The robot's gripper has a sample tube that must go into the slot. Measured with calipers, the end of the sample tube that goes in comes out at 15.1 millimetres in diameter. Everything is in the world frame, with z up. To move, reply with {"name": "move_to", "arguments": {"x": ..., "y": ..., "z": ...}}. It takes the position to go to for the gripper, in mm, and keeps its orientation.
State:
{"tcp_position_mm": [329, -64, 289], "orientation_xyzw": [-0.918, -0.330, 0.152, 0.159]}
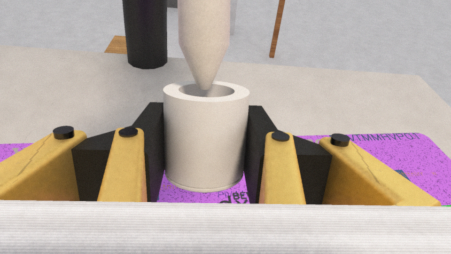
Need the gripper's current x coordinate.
329 mm
